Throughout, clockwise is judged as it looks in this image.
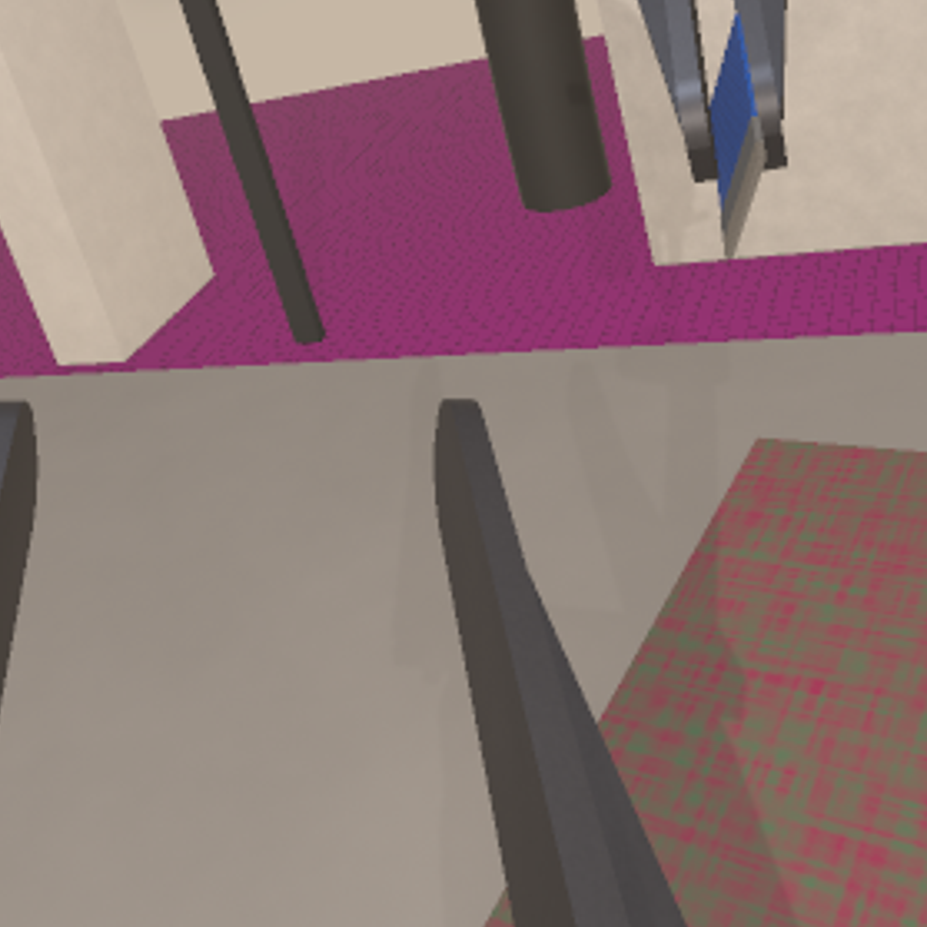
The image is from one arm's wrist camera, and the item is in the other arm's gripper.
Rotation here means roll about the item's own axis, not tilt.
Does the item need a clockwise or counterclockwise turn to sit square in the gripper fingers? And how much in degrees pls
Counterclockwise, 20°
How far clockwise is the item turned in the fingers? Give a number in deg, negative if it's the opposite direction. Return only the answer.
20
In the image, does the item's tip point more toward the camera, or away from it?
Toward
